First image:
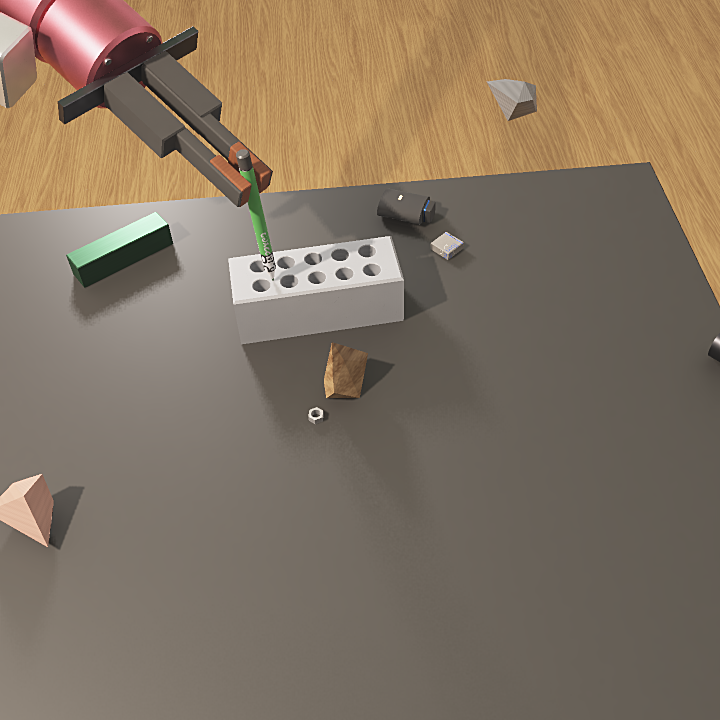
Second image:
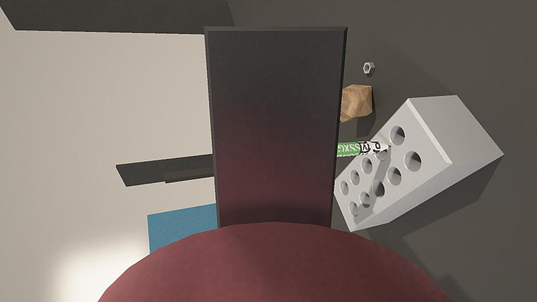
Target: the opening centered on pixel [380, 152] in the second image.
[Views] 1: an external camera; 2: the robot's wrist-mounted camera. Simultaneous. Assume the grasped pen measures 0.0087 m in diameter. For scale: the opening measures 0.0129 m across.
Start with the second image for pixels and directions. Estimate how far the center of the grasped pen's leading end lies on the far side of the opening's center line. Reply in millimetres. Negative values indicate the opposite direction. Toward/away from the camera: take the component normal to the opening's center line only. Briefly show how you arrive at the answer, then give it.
The second image: leading end at (390, 146), opening at (380, 152)
The first image: leading end at (273, 280), opening at (289, 281)
Let g be the gap along the axis, d the offset away from the second image's camera, and s the offset downward in the second image
s ≈ -3.0 mm
In the second image it looks -7.2 mm out along the axis: 0.76 g + 0.65 d + 0.01 s = -7.2
In the first image it looks 1.7 mm out along the axis: 0.72 g - 0.3 d + 0.63 s = 1.7
Solving: g = 0.3 mm, d = -11.3 mm
Final answer: -11.3
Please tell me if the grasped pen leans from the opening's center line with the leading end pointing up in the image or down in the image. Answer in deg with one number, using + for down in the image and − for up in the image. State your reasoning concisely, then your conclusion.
Leading end at (390, 146)
30 mm back along its center line: (355, 148)
If it were straight, that would be at (354, 151)
The difference has a component of 2.3 px up in the image
At about 1.54 px/mm, that's 2.3 / 1.54 = 1.5 mm
Its rear end leans asin(1.5 / 30) = 3° that way, so its leading end points down in the image
Final answer: +3
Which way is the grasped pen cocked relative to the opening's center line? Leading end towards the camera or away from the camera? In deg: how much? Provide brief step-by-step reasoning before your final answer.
Leading end at (390, 146)
30 mm back along its center line: (355, 148)
If it were straight, that would be at (354, 151)
The difference has a component of 1.4 px towards the camera
At about 0.95 px/mm, that's 1.4 / 0.95 = 1.5 mm
Its rear end leans asin(1.5 / 30) = 3° that way, so its leading end points away from the camera
Final answer: Away, 3 degrees
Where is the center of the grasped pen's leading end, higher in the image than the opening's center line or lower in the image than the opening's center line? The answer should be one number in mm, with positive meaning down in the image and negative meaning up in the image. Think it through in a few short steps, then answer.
Leading end at (390, 146), opening at (380, 152)
Gap along the axis ≈ 0.2 mm
Pushed straight in, it lands at (391, 146)
Its miss has a component of 4.2 px up in the image
Scale that way ≈ 1.42 px/mm
Offset = 4.2 / 1.42 = 3.0 mm
Final answer: -3.0
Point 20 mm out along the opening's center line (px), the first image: (286, 260)
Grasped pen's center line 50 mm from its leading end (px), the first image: (260, 229)
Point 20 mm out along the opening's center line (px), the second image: (357, 155)
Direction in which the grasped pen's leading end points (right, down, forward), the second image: [0.93, -0.06, 0.37]
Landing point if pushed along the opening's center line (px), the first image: (273, 280)
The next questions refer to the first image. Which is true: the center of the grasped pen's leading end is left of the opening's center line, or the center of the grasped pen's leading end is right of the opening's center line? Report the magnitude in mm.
Left, 11.5 mm
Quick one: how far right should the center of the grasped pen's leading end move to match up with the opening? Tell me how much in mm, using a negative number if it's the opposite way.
+11.5
